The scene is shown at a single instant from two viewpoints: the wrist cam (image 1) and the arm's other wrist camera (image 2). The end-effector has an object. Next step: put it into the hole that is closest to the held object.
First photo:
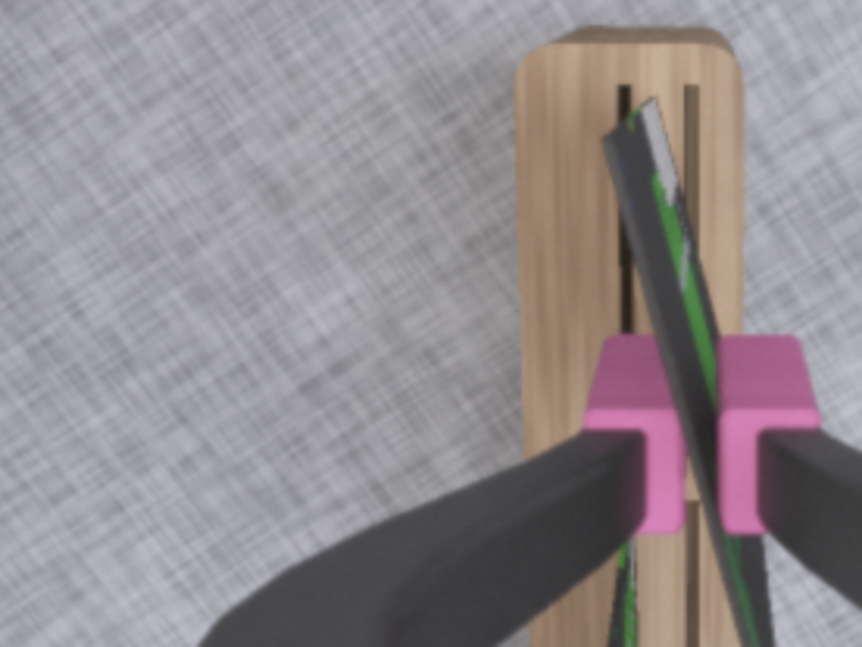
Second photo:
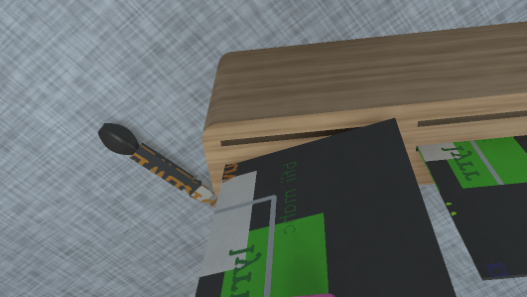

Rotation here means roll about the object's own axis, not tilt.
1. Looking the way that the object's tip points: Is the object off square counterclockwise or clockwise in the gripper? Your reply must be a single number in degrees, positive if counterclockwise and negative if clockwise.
14.9
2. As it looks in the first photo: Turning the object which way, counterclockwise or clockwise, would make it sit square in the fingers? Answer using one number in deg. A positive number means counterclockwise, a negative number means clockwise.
-14.9
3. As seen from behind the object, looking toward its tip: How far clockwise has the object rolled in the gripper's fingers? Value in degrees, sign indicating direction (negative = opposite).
-14.9
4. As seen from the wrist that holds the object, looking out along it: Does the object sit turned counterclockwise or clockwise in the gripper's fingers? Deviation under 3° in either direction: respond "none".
counterclockwise
